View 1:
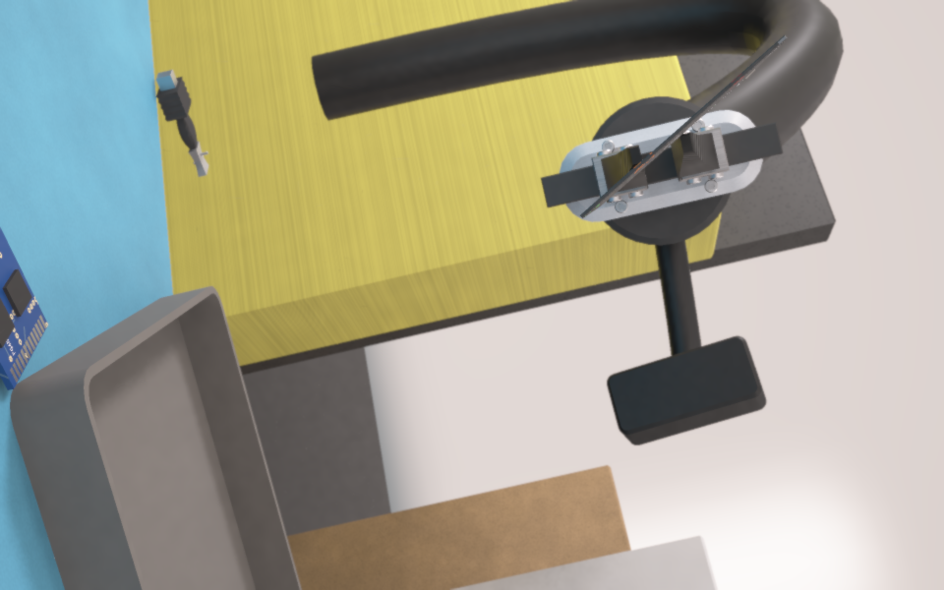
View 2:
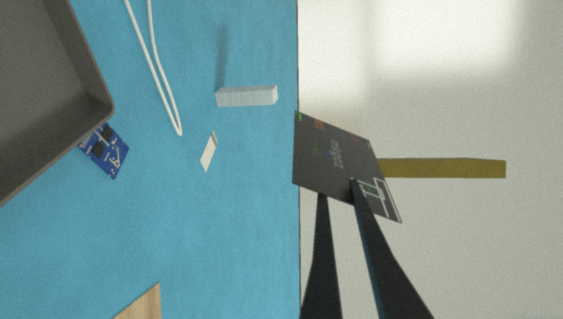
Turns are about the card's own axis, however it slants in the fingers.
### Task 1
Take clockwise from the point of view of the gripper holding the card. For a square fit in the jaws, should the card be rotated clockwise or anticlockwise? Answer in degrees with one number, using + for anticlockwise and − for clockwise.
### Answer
28.7
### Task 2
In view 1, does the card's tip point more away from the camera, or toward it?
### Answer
toward
